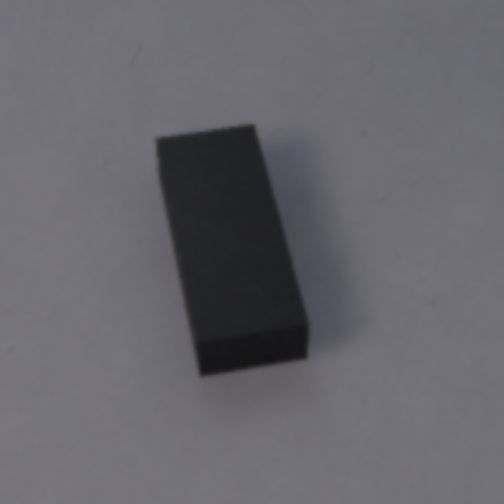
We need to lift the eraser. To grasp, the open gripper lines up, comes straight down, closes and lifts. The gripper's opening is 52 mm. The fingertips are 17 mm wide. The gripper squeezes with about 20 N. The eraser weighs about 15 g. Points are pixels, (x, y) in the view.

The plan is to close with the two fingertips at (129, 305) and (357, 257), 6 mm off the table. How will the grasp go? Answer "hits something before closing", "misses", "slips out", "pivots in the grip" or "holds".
holds
